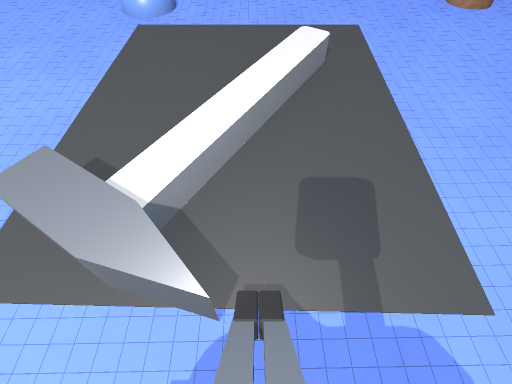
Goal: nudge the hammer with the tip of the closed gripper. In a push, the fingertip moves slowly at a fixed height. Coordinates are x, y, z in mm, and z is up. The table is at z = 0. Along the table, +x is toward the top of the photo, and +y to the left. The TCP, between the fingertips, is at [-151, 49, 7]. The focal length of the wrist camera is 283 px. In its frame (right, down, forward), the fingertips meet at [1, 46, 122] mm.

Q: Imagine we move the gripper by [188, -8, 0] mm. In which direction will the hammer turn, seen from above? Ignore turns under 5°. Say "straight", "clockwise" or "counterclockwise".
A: counterclockwise

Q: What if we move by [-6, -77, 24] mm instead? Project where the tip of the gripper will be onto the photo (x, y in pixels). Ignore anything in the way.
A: [480, 293]

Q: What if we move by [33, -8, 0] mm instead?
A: [274, 230]

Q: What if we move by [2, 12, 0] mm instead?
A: [230, 293]

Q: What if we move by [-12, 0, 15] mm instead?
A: [258, 320]

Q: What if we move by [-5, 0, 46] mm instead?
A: [258, 266]

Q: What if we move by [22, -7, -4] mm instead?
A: [273, 255]
